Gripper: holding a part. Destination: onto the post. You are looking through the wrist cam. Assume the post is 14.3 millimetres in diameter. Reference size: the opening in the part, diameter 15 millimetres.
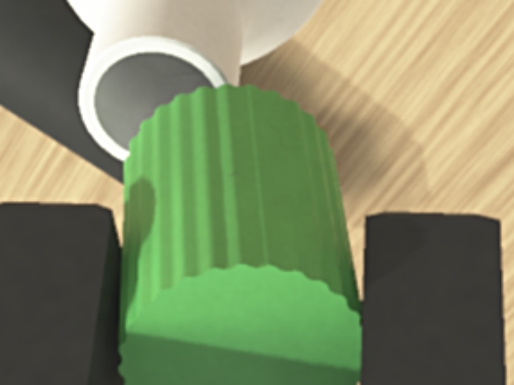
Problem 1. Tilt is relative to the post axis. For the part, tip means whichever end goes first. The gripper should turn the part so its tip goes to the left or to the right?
So the tip goes to the right.

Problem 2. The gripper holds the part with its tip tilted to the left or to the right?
The tip is tilted to the left.

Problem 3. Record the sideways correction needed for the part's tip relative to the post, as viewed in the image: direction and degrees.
Right, 6°

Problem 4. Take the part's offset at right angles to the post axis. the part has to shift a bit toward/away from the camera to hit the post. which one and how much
toward, 2.5 mm

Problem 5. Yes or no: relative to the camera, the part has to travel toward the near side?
Yes

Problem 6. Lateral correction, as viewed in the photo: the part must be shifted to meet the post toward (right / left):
Left
